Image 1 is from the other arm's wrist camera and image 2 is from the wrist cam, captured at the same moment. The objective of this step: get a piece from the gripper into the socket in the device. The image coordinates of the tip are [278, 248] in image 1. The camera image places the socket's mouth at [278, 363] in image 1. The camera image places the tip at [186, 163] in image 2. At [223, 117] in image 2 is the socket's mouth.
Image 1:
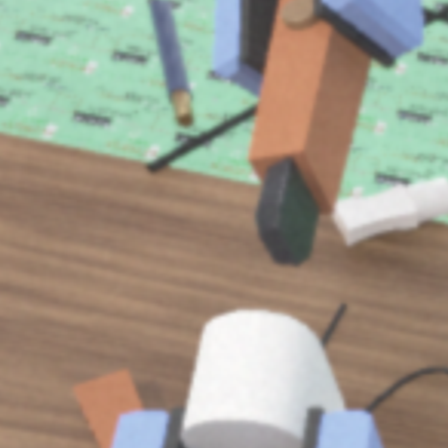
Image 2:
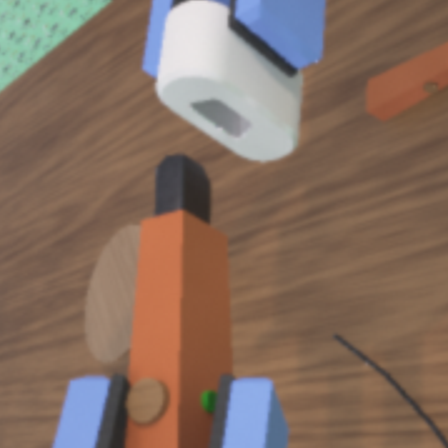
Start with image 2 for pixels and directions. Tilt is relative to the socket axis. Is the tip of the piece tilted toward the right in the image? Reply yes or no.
no
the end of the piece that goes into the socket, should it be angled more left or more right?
right
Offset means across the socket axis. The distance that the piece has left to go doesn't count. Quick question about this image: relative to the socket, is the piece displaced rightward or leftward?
It's displaced leftward.
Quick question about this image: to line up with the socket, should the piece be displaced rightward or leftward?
It should be displaced rightward.
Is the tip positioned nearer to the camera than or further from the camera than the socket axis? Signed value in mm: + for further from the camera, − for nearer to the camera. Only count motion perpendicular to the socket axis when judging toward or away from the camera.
-5
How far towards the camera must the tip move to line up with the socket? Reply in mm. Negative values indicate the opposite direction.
-5
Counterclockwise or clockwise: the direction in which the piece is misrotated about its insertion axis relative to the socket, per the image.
clockwise
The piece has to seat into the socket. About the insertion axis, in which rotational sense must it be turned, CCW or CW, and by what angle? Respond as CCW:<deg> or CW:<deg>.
CCW:10
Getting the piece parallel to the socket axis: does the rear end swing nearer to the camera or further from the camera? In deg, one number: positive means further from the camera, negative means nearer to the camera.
-4
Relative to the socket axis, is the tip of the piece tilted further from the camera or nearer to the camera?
Nearer
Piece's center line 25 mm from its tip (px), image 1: [304, 130]
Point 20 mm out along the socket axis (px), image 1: [297, 247]
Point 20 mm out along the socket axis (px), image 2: [213, 210]
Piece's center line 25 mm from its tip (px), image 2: [184, 297]
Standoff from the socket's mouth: 14 mm
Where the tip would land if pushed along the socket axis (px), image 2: [195, 96]
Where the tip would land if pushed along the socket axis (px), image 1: [262, 334]
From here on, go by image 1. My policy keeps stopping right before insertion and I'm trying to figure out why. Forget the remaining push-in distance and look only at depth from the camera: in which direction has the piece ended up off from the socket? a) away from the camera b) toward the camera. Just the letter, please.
b
